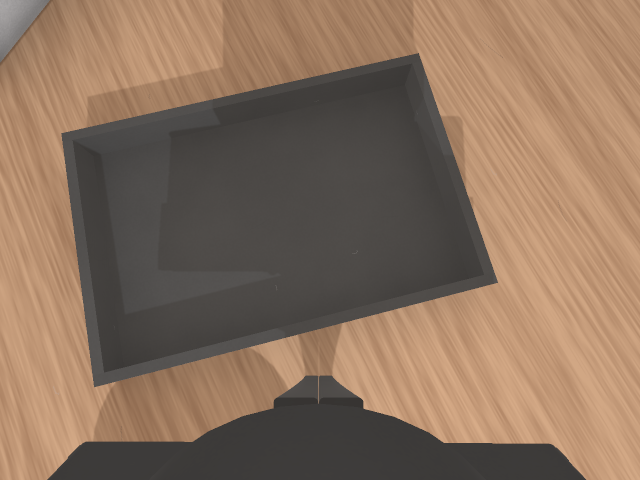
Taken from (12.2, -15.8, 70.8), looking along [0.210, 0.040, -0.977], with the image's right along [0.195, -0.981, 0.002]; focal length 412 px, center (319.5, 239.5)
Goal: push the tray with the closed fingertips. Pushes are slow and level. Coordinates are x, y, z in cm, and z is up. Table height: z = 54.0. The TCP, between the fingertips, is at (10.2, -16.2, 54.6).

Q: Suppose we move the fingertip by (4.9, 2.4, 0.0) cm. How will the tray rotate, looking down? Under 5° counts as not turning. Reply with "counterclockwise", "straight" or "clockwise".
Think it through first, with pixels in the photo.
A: The push goes from (318, 386) to (283, 247).
In the photo, it goes mostly up.
The center of mass is at (274, 214).
The push's line passes through the center of mass.
Pushing up, through the center of mass, slides it with almost no turn.
Answer: straight

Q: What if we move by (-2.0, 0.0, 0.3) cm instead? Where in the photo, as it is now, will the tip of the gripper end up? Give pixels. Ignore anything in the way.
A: (307, 446)

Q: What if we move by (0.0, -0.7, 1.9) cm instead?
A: (339, 398)

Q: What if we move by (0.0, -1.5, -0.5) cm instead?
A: (356, 393)

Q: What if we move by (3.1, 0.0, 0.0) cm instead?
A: (334, 303)

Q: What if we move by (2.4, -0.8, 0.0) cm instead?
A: (351, 325)
